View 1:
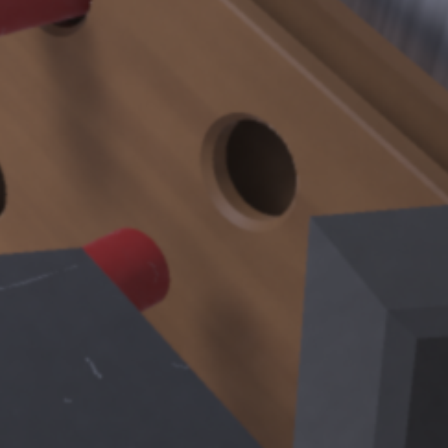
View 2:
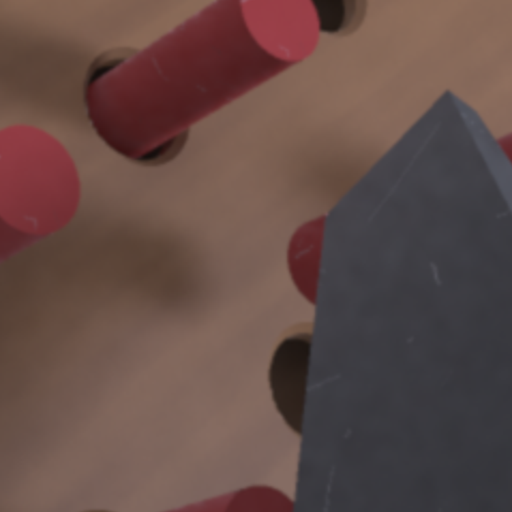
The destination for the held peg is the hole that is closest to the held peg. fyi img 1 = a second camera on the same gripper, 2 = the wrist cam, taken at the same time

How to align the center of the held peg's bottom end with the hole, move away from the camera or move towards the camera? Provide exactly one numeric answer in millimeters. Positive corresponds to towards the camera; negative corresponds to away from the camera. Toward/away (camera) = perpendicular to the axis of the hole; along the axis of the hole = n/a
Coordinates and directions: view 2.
-2.9
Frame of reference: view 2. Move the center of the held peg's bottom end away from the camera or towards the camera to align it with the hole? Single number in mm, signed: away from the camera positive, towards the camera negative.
2.9
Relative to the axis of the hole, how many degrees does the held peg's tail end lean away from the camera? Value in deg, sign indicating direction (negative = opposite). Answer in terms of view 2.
-5.3
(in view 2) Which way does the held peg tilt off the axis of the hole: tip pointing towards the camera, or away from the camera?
away
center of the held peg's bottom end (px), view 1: (136, 267)
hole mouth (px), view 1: (247, 172)
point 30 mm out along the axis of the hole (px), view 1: (44, 242)
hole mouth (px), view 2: (318, 384)
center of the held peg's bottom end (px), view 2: (325, 264)
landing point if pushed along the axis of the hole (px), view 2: (260, 293)
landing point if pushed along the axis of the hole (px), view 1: (205, 241)
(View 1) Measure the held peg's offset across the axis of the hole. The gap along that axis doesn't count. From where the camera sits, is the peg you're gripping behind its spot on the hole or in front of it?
Behind
